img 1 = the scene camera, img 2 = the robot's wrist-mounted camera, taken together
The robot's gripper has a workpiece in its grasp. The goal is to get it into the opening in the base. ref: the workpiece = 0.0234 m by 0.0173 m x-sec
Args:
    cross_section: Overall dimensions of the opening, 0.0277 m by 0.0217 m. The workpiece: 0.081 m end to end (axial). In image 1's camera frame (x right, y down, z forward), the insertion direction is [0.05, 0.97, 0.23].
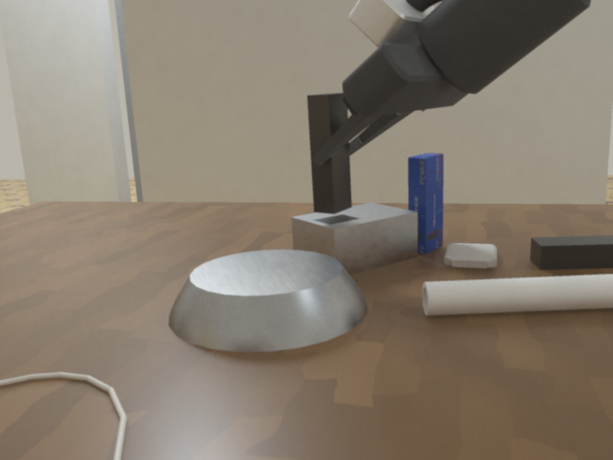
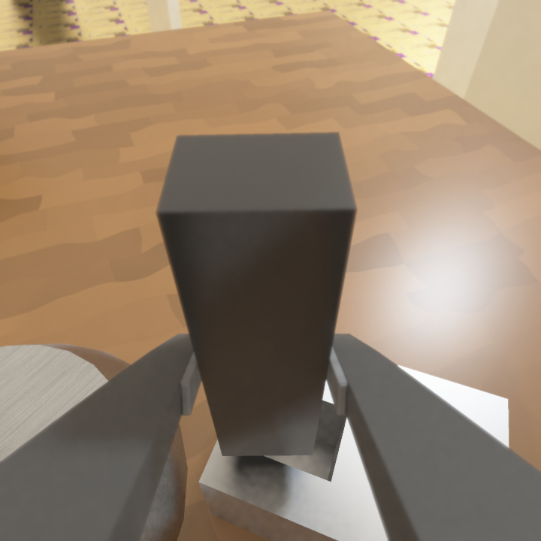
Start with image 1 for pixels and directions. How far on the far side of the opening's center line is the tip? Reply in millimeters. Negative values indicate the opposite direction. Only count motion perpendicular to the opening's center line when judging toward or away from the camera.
-8.0
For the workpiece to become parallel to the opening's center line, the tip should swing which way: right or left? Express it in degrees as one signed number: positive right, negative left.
-0.8
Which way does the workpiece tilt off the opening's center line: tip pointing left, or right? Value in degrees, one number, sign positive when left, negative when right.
-0.8
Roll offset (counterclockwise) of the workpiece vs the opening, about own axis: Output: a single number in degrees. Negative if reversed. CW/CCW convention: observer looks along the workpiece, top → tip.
20.5
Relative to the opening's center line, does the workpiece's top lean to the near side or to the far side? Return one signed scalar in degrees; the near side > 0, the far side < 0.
1.0
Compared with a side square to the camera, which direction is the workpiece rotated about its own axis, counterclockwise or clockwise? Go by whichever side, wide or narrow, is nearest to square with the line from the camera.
clockwise
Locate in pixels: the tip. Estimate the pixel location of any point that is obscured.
(333, 209)
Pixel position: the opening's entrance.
(336, 219)
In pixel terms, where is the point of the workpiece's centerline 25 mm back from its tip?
(331, 175)
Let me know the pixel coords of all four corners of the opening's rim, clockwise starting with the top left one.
(312, 220), (342, 214), (360, 218), (329, 224)
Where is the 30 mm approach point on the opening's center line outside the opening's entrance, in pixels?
(335, 178)
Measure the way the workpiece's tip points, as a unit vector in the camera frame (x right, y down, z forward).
[0.06, 0.97, 0.25]
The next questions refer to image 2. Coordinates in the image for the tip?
(267, 422)
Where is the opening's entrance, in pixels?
(294, 426)
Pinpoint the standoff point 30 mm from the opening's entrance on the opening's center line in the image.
(300, 376)
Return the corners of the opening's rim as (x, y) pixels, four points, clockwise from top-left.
(262, 379), (349, 409), (331, 481), (235, 445)
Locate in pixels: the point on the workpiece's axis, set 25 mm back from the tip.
(265, 378)
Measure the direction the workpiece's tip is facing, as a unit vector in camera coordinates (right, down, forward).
[0.02, 0.68, 0.74]
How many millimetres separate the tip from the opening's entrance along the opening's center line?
8.9 mm
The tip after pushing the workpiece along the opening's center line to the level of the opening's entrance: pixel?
(266, 435)
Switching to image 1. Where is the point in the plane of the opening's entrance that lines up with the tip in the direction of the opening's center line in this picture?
(333, 221)
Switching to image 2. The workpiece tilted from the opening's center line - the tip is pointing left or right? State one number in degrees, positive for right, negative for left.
1.3
